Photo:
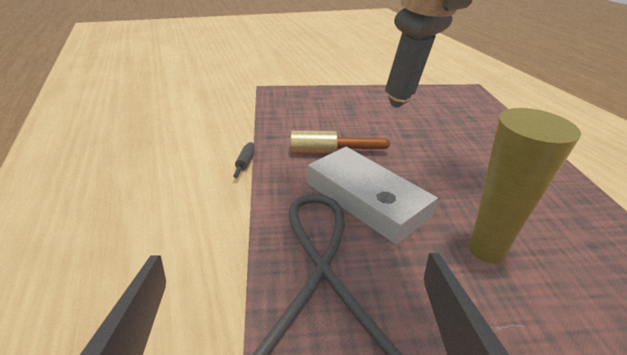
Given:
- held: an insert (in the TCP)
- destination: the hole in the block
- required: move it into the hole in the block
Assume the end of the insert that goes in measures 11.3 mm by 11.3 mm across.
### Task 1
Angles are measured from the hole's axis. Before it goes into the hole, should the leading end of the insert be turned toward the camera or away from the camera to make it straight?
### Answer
toward
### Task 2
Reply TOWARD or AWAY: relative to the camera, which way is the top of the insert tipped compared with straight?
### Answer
TOWARD
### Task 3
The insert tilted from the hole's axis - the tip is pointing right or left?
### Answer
Left
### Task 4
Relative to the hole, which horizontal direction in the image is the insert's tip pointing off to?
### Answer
Left
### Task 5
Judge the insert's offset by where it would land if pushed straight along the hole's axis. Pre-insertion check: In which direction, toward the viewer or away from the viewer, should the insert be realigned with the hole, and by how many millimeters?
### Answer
Toward the viewer, 2.4 mm
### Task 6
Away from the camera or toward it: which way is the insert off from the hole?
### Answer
away
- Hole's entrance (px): [386, 197]
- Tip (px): [395, 105]
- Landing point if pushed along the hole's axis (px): [380, 193]
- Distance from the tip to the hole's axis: 0.43 cm
